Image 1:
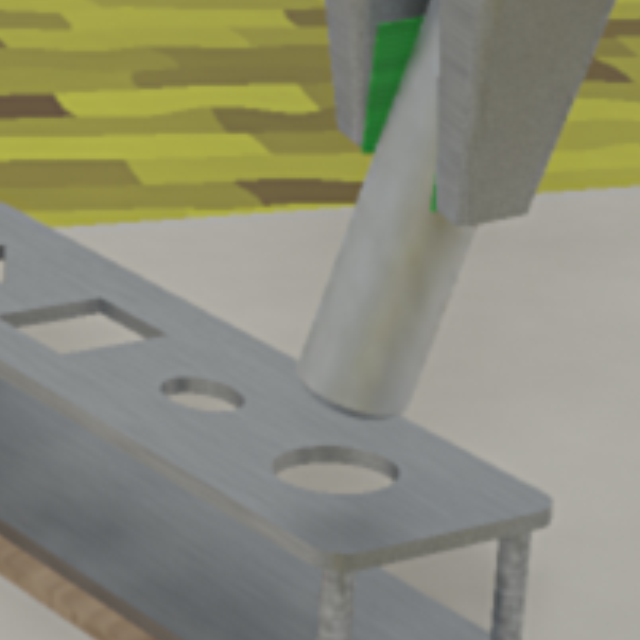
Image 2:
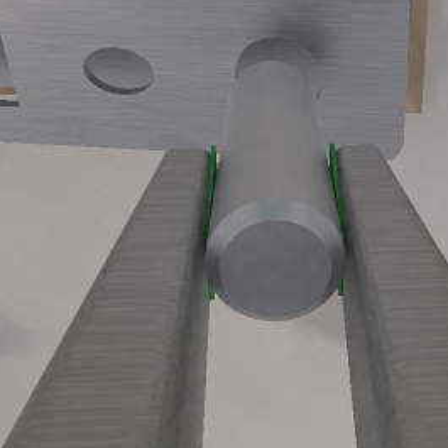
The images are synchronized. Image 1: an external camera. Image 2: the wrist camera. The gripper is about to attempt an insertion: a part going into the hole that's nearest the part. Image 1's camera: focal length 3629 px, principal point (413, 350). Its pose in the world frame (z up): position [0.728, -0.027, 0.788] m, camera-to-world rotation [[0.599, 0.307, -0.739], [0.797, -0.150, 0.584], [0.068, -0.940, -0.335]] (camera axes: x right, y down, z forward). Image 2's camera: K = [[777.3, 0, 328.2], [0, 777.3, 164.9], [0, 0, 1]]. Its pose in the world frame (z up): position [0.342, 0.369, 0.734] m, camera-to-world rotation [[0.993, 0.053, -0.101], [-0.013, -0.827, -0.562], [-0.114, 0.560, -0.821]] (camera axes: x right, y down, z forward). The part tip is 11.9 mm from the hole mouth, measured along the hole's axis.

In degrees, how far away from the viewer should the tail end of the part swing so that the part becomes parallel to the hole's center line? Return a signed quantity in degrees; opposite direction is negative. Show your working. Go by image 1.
If it were straight, the part would be seen about 70° from end-on
It's seen about 69° from end-on
Its tail end leans 70 - 69 = 1° toward the viewer, so its tip points away from the viewer
=> 1
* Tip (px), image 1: (348, 397)
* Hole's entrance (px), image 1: (335, 469)
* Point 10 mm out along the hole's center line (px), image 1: (339, 408)
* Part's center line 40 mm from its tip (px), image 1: (435, 164)
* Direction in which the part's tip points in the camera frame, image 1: [-0.33, 0.88, 0.35]
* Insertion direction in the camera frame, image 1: [-0.07, 0.94, 0.33]
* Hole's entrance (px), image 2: (278, 78)
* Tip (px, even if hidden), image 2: (272, 100)
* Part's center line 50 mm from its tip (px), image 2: (274, 204)
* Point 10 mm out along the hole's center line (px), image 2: (270, 100)
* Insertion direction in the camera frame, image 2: [0.11, -0.56, 0.82]
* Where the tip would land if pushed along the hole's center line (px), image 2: (281, 74)
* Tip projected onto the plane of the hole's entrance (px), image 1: (343, 469)
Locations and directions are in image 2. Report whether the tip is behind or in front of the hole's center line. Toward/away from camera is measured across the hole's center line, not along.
In front
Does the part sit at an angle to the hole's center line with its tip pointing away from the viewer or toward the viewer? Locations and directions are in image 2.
Away
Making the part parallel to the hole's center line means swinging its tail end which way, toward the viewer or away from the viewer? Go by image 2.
Away
